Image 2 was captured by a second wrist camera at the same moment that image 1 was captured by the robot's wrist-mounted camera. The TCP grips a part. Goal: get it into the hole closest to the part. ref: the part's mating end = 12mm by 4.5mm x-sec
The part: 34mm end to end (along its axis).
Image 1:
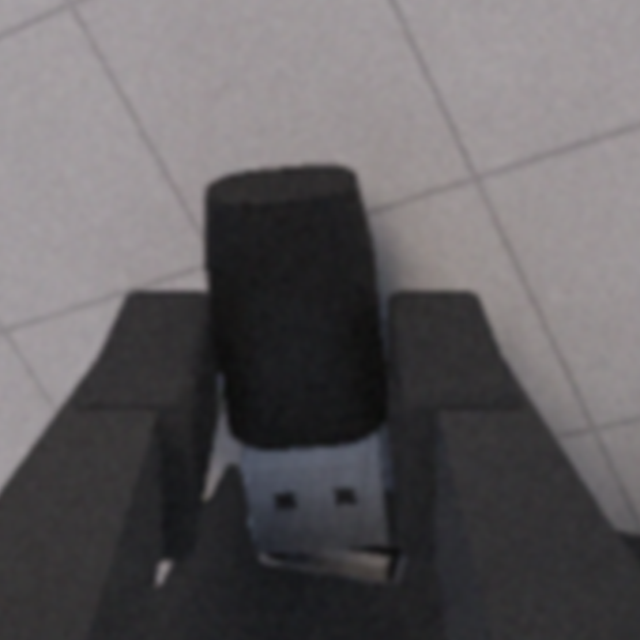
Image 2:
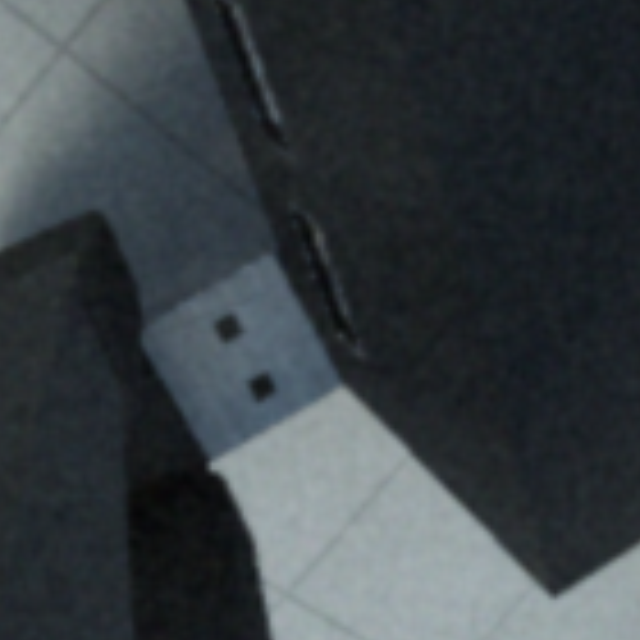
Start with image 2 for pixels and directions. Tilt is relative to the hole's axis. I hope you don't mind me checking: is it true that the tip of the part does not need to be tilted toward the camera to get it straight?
Yes
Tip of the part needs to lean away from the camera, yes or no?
Yes
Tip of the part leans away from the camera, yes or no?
No
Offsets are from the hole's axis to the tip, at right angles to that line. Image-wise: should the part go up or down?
Up
